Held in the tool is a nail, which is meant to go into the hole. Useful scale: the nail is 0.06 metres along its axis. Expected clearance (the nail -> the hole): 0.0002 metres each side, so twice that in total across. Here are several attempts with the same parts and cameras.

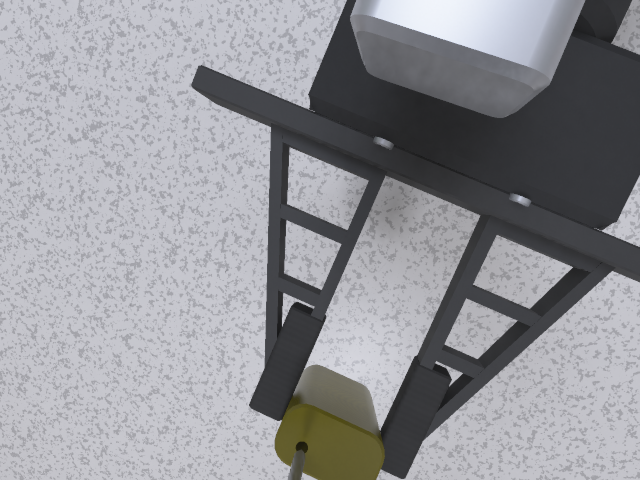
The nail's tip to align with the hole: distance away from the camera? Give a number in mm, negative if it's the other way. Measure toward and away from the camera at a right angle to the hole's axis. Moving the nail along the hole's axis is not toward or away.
0.0
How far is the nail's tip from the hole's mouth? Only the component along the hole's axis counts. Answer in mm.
1.7 mm

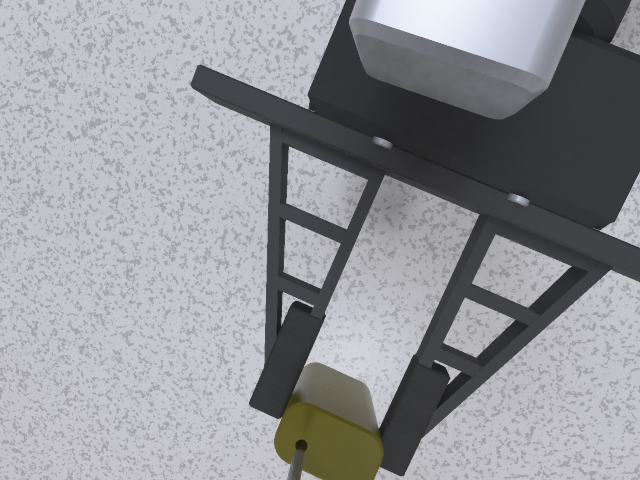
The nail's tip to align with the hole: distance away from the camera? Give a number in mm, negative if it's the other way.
0.0
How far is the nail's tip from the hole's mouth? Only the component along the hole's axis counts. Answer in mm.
2.6 mm

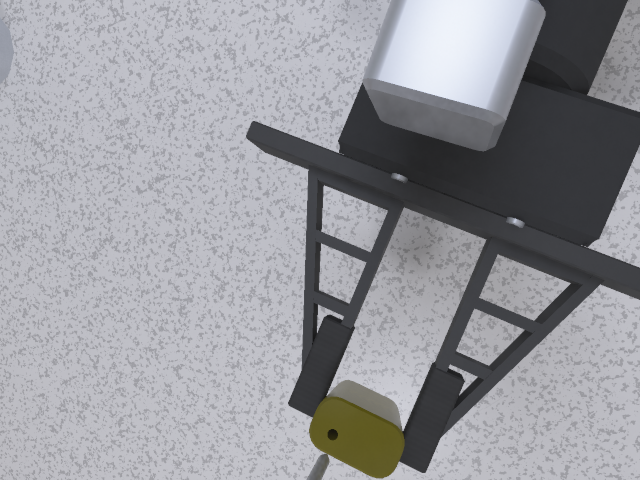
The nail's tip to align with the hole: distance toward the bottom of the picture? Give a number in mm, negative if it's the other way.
-0.2
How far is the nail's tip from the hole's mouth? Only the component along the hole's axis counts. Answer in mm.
Hard to tell when looking along the axis: roughly 9 to 24 mm. A side view would settle it.

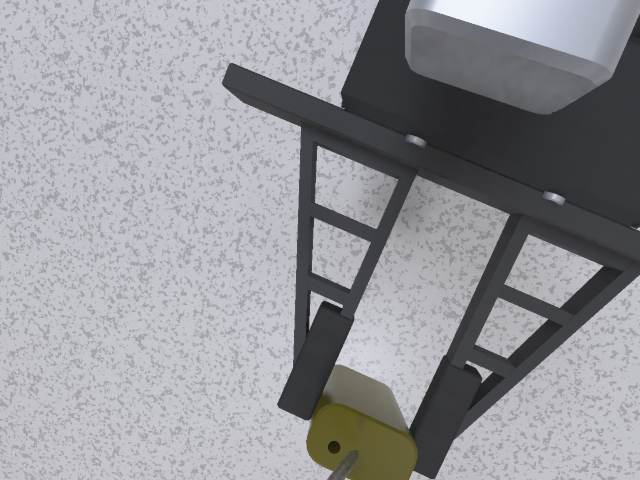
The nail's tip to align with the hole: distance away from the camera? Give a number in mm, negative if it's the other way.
0.2
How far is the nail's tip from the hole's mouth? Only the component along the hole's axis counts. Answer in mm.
2.7 mm

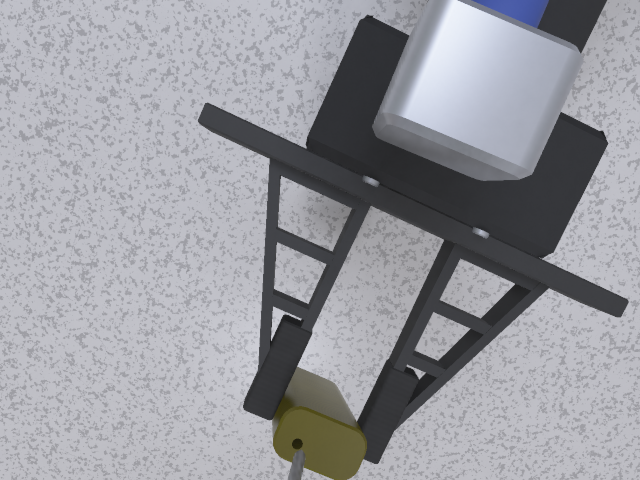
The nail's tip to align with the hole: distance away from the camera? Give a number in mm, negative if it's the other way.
6.0
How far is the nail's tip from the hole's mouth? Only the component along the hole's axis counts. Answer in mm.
19.5 mm
